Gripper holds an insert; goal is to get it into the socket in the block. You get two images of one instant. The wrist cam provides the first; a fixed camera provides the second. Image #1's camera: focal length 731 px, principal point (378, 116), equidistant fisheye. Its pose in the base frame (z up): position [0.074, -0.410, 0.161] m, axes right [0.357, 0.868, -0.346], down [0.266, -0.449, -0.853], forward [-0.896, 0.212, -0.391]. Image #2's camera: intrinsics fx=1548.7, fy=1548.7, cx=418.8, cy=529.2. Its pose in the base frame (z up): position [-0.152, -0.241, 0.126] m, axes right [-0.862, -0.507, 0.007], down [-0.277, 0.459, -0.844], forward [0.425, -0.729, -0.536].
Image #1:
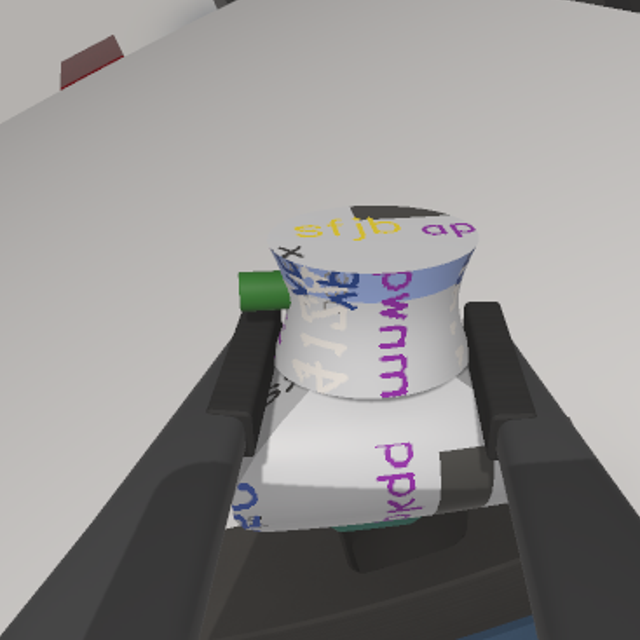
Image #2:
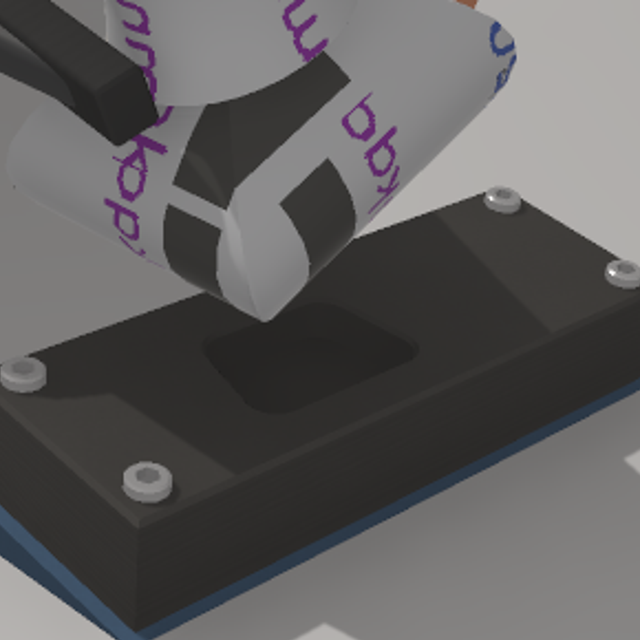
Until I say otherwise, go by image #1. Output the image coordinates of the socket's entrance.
(404, 527)
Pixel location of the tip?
(370, 508)
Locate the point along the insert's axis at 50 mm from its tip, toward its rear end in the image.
(373, 301)
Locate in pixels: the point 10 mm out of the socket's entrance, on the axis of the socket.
(388, 498)
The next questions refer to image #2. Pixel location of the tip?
(298, 238)
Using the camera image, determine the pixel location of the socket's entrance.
(305, 349)
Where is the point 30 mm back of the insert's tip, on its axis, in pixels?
(251, 74)
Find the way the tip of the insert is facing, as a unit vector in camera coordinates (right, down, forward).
[0.15, 0.57, 0.81]
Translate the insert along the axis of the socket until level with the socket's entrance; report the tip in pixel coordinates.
(290, 322)
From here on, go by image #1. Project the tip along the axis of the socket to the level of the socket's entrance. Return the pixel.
(395, 551)
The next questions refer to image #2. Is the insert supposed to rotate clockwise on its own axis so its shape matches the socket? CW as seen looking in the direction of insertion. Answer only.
Yes
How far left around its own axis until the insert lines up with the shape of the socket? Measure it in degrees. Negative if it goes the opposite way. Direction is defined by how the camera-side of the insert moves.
+7
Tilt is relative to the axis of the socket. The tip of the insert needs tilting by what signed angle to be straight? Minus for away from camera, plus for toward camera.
+15°
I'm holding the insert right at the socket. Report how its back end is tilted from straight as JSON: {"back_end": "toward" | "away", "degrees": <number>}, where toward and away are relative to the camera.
{"back_end": "toward", "degrees": 15}
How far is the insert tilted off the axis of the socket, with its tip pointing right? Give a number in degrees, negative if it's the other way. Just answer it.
+16
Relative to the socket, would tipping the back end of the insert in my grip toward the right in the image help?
Yes
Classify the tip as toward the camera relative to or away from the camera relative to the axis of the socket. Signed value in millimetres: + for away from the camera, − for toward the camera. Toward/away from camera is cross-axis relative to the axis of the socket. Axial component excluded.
+6.8
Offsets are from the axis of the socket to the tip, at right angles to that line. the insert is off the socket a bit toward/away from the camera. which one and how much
away, 6.8 mm
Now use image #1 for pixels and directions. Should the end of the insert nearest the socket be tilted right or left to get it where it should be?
right
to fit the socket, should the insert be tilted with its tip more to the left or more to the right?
right
